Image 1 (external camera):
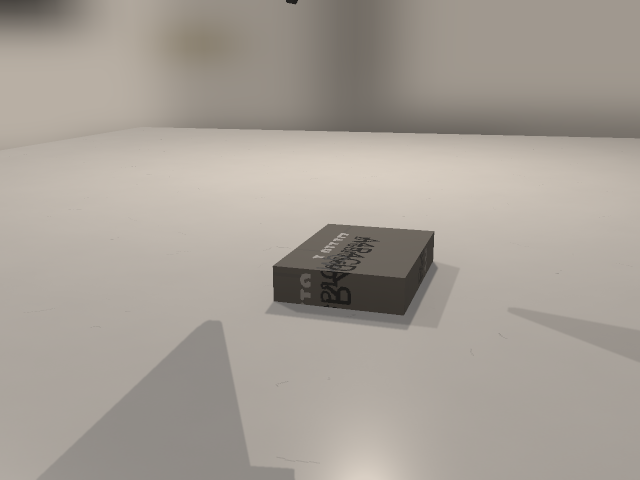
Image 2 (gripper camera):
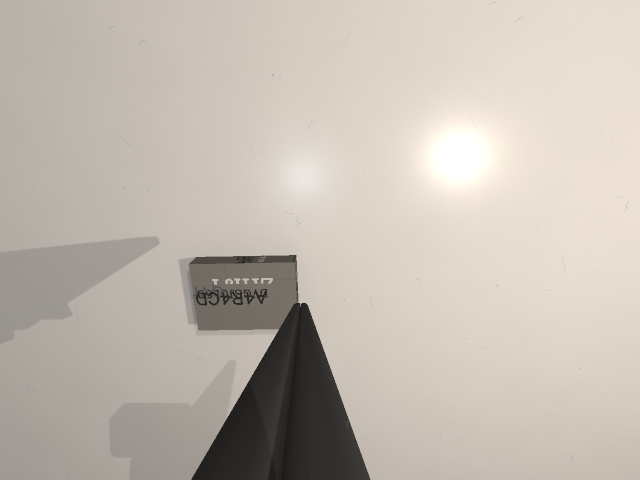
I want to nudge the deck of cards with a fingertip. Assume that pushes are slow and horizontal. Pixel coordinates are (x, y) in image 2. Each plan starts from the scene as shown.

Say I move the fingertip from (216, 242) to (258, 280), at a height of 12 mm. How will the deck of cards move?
It slides, and turns clockwise by about 20° (seen from above).

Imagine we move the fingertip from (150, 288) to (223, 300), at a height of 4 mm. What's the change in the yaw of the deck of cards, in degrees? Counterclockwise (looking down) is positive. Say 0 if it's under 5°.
10

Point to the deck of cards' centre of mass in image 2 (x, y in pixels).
(247, 293)

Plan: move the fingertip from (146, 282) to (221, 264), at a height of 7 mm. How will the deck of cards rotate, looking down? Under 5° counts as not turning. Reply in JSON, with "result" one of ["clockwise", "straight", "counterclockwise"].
{"result": "clockwise"}

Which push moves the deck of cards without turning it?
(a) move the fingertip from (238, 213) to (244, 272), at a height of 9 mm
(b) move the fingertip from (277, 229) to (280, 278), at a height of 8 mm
(a)

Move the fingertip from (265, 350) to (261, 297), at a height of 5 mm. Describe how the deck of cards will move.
It slides, and turns counterclockwise by about 15° (seen from above).

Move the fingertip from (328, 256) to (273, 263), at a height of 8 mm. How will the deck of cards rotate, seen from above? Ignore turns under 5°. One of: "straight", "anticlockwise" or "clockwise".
anticlockwise

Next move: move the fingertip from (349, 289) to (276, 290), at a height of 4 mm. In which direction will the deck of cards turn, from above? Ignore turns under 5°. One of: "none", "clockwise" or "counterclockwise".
none

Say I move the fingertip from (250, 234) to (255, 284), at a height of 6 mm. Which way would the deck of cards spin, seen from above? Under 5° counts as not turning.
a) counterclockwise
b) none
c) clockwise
c

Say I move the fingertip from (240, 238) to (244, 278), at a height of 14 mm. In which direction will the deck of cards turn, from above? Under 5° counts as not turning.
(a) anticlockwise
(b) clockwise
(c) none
c
